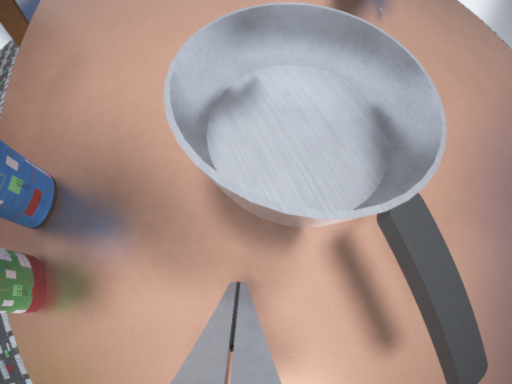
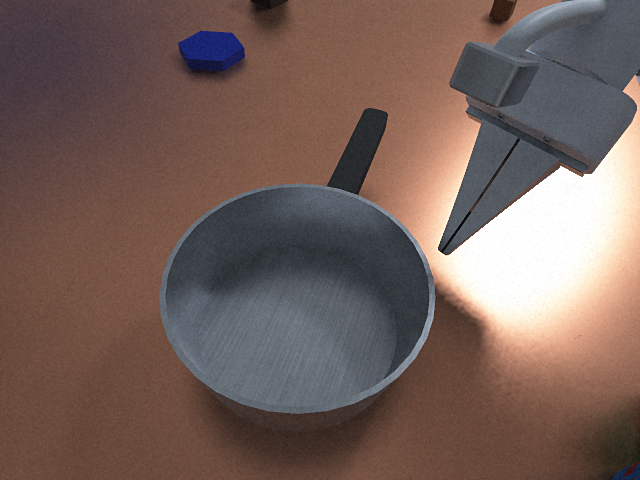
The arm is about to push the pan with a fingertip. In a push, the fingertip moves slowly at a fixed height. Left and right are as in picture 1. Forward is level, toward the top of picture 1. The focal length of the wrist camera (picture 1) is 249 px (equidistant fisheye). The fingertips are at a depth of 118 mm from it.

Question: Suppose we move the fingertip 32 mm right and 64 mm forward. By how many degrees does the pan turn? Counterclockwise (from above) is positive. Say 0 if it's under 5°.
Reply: 0
